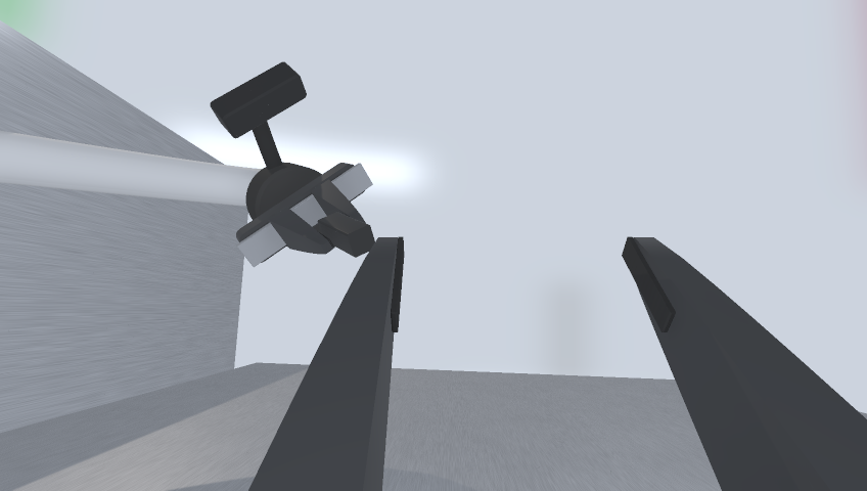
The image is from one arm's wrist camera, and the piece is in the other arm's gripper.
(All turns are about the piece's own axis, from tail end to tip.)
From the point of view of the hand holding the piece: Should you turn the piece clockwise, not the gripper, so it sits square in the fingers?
yes
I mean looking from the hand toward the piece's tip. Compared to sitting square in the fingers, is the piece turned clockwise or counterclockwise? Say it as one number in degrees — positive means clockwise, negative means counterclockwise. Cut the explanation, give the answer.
-14
